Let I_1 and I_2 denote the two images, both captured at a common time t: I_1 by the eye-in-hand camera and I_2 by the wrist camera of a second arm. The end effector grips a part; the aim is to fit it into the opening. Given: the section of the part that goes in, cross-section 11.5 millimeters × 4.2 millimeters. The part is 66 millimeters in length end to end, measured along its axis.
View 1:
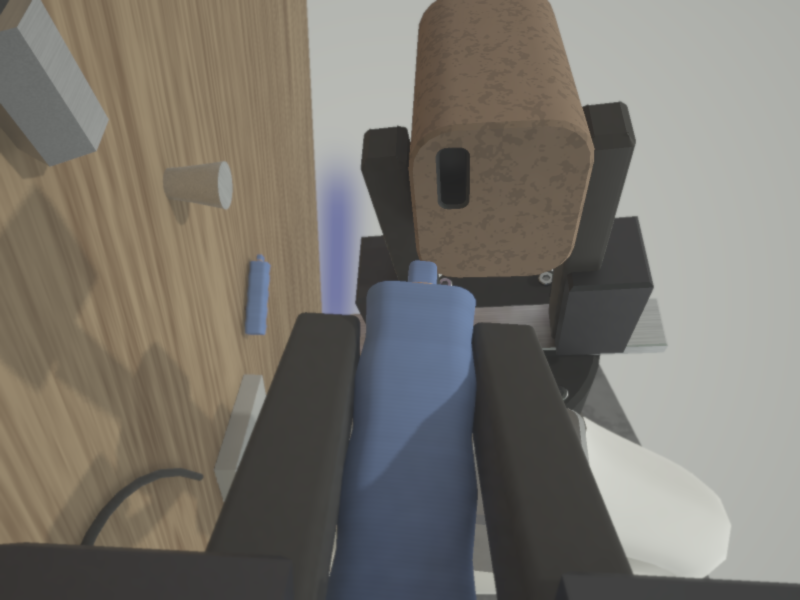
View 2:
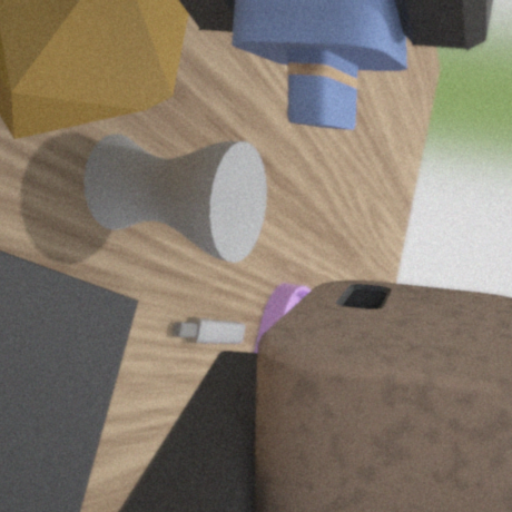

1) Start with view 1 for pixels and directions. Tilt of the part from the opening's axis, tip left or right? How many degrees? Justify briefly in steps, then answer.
Tip at (421, 284)
30 mm back along its center line: (408, 476)
If it were straight, that would be at (414, 475)
The difference has a component of 6.1 px left
At about 8.35 px/mm, that's 6.1 / 8.35 = 0.7 mm
Its tail end leans asin(0.7 / 30) = 1° that way, so its tip points right
Final answer: right, 1 degree
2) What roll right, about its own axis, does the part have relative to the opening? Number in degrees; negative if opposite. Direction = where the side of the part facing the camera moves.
8
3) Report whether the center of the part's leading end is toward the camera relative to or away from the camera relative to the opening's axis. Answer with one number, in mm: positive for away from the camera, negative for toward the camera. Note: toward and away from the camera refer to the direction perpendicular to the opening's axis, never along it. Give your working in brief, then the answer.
View 1: tip at (421, 284), opening at (453, 180)
View 2: tip at (323, 126), opening at (365, 295)
Let g be the gap along the axis, d the offset away from view 1's camera, and s the offset to the right in view 1
s ≈ -5.0 mm
In view 1 it looks 15.6 mm out along the axis: 0.62 g + 0.78 d + 0.03 s = 15.6
In view 2 it looks 17.6 mm out along the axis: 0.97 g - 0.23 d - 0.04 s = 17.6
Solving: g = 19.1 mm, d = 5.0 mm
Final answer: 5.0
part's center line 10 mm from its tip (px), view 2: (326, 22)
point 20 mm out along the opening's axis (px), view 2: (378, 124)
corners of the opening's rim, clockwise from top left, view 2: (355, 284), (388, 287), (377, 309), (338, 304)
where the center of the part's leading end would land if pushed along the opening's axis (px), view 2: (315, 300)
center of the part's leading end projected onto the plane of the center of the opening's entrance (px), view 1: (424, 203)
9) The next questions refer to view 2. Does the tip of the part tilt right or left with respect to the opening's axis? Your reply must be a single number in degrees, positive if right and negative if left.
1
